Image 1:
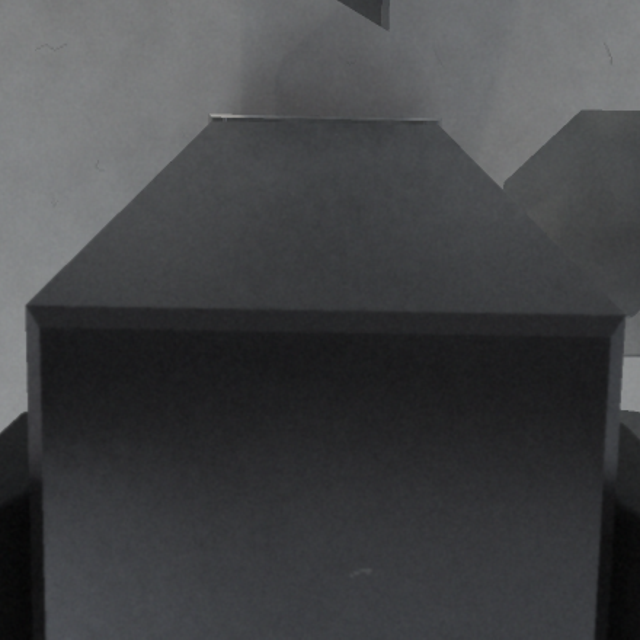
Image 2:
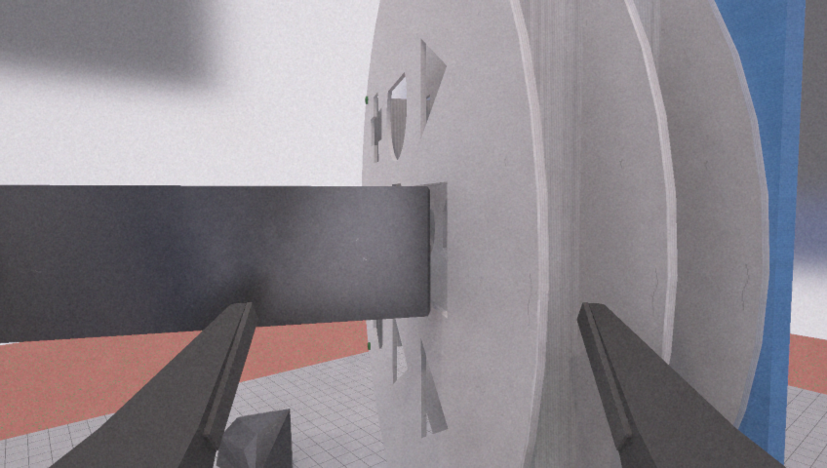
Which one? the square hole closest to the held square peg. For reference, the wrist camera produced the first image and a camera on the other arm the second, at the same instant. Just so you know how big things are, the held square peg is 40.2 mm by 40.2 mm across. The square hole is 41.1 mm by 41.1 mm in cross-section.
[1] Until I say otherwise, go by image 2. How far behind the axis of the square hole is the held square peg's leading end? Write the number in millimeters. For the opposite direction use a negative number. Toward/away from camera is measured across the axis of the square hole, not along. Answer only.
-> 0.0
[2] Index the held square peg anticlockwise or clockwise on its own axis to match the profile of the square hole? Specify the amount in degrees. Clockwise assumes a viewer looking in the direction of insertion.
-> 0 degrees
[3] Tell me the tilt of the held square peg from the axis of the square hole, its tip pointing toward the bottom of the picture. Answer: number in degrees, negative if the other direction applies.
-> 0
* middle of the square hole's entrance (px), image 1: (323, 230)
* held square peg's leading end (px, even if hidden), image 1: (323, 233)
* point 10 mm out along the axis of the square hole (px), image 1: (323, 241)
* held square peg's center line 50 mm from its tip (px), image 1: (322, 299)
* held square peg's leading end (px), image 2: (415, 245)
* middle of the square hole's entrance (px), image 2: (428, 244)
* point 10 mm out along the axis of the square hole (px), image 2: (400, 245)
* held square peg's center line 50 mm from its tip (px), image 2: (265, 249)
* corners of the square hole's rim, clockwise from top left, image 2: (414, 187), (446, 183), (446, 315), (414, 291)
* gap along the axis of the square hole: 4.7 mm
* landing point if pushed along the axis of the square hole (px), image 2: (428, 245)
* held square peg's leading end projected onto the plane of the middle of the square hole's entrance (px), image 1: (323, 228)
